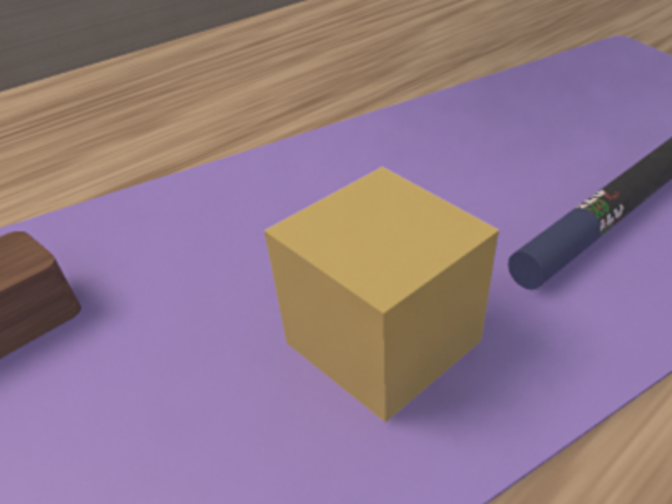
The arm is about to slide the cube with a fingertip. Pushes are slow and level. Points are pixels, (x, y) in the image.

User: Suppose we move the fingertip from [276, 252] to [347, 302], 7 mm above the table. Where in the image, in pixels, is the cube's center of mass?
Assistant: [383, 291]

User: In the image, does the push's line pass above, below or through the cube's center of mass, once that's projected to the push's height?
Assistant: Through it

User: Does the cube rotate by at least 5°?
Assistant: No
